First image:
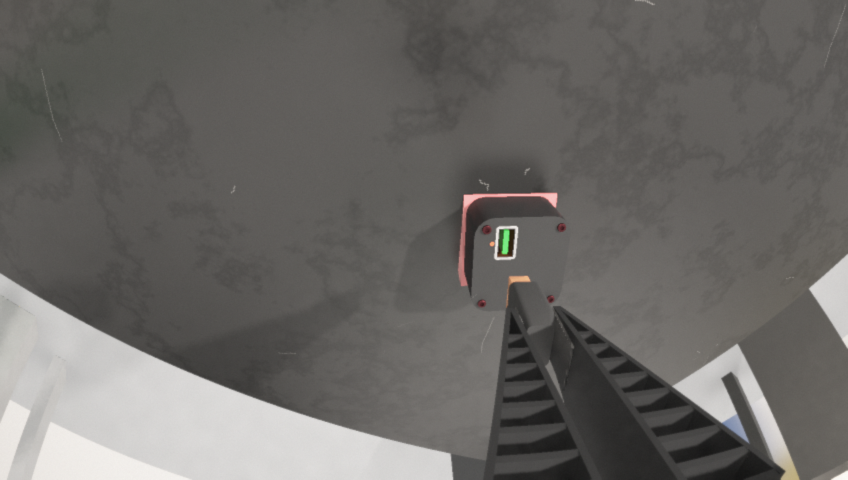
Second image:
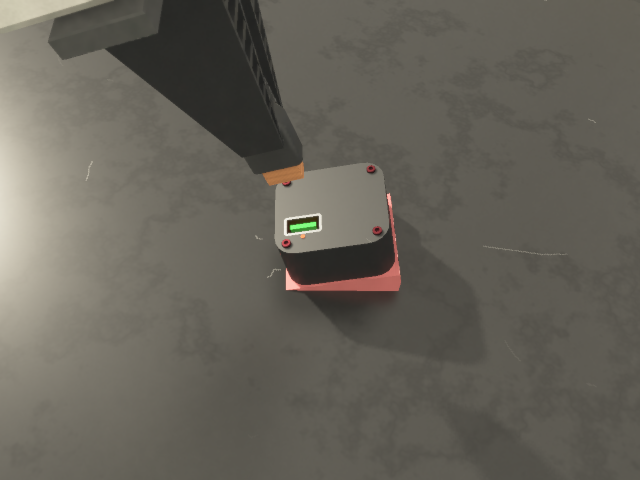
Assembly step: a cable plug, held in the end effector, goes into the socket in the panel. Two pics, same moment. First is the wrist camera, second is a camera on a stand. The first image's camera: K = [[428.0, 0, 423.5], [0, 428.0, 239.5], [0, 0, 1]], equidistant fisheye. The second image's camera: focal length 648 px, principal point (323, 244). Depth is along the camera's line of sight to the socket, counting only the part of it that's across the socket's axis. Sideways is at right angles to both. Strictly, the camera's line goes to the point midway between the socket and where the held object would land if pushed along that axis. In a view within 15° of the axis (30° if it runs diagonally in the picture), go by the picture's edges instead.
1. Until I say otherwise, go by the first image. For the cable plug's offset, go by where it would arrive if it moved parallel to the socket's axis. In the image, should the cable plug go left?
No
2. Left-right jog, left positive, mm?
-4.8 mm
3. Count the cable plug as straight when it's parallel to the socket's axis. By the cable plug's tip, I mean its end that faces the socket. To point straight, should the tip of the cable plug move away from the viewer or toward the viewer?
toward
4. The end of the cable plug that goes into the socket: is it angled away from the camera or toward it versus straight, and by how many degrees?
Away from the camera, 7°
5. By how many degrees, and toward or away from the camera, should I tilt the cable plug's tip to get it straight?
7 degrees, toward the camera.
